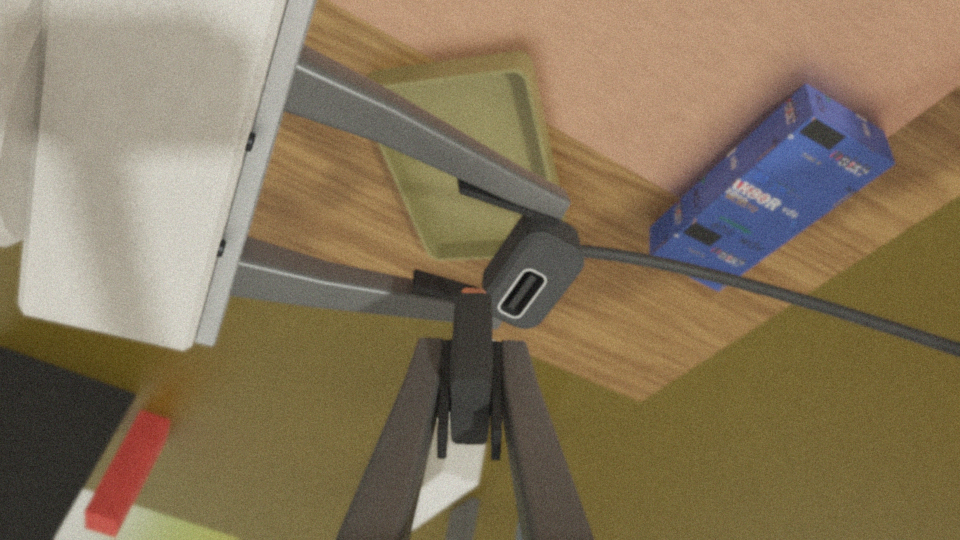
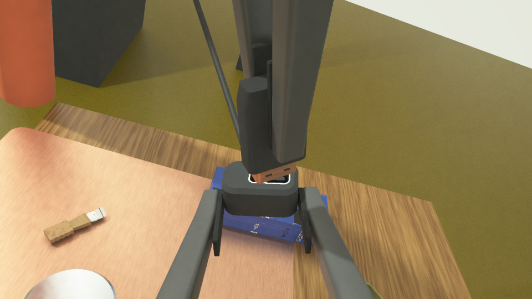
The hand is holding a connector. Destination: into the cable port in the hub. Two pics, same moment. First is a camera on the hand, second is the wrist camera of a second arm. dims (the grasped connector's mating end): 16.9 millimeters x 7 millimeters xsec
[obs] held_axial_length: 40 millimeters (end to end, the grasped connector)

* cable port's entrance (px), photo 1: (522, 294)
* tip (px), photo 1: (473, 312)
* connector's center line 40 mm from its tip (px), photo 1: (470, 413)
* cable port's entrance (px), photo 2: (269, 176)
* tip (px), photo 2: (274, 172)
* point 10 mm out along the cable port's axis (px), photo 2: (269, 159)
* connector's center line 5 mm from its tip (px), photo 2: (273, 163)
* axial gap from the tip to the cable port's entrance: 17 mm
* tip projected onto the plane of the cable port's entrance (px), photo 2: (274, 202)
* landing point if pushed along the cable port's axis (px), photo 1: (474, 280)

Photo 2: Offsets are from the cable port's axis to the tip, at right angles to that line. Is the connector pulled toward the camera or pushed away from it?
pulled

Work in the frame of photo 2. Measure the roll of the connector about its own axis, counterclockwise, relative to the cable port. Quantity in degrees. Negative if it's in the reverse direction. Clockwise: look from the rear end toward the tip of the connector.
28

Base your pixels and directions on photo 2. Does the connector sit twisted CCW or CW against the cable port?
It sits twisted 28° CCW.

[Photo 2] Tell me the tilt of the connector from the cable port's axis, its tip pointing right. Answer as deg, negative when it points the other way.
0
